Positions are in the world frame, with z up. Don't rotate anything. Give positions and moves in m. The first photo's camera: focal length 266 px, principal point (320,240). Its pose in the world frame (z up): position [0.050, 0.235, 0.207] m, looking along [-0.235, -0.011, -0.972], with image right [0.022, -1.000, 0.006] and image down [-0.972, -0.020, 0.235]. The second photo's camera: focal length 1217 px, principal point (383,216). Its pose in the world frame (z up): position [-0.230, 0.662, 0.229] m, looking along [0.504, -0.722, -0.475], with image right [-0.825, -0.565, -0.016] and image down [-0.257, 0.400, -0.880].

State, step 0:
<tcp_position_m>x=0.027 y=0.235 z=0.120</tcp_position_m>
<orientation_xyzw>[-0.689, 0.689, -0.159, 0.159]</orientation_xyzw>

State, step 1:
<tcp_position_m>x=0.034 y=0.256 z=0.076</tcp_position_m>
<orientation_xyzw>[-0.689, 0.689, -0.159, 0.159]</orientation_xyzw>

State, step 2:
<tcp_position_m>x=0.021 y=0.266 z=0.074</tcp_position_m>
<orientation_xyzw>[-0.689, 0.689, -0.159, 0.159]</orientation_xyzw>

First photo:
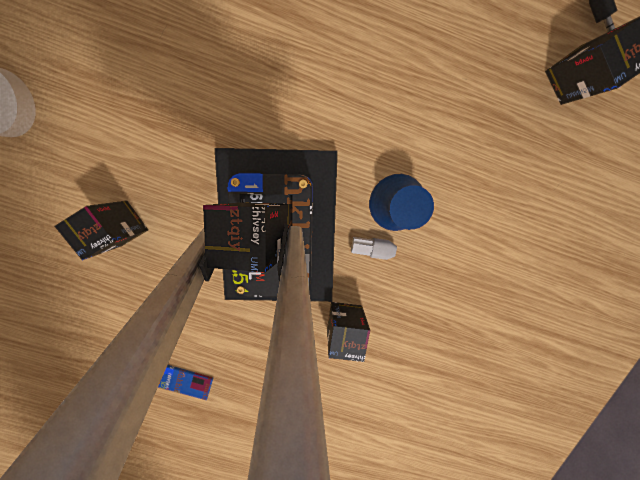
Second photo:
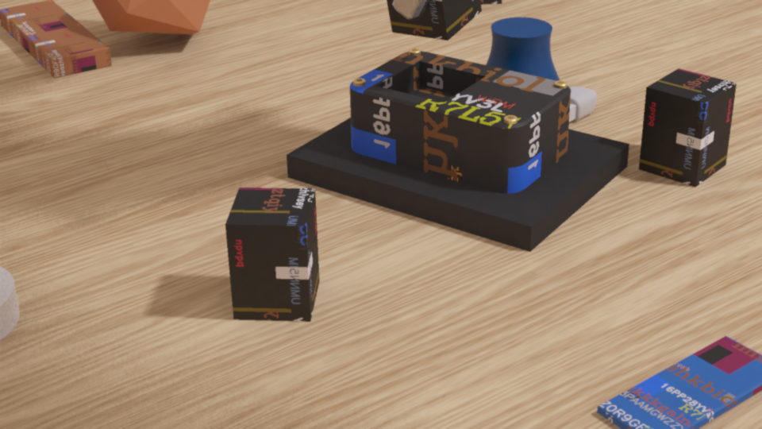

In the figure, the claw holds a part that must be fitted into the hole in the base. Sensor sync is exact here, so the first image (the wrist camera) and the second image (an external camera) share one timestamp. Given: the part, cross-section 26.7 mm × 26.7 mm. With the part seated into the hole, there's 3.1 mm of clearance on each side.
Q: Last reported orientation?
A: [-0.689, 0.689, -0.159, 0.159]
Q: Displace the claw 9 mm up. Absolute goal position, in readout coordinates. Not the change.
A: x=0.021 y=0.266 z=0.083
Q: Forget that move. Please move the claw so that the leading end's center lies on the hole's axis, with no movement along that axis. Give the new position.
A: x=0.021 y=0.271 z=0.074
